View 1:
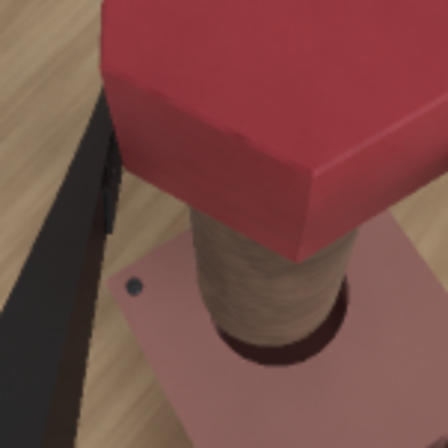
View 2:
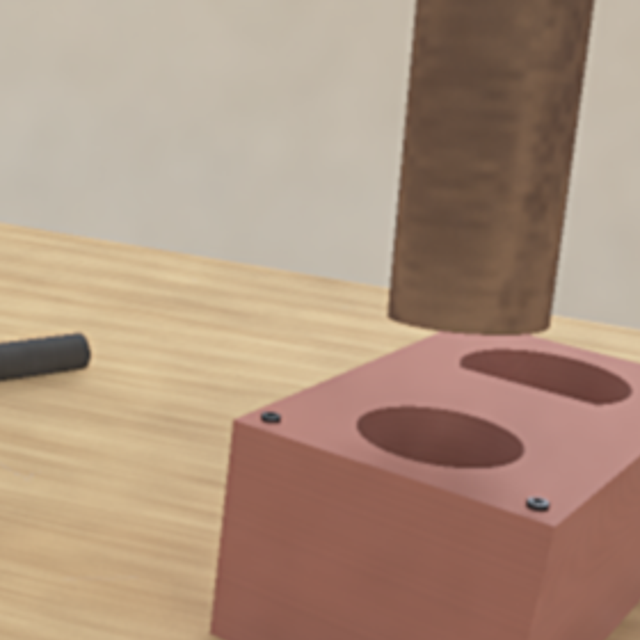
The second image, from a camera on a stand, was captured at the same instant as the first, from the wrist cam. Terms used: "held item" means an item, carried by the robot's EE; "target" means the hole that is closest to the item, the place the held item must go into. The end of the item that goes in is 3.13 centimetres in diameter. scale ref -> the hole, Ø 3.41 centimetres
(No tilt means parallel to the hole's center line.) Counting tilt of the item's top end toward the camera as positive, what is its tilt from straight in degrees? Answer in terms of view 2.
-5°
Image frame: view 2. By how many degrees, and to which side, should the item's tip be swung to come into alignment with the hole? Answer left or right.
4 degrees, left
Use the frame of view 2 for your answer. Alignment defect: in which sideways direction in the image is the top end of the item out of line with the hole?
Left
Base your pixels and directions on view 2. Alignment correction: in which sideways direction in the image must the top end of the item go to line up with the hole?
Right
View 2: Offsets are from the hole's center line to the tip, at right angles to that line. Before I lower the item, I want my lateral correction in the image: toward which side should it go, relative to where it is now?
The left.
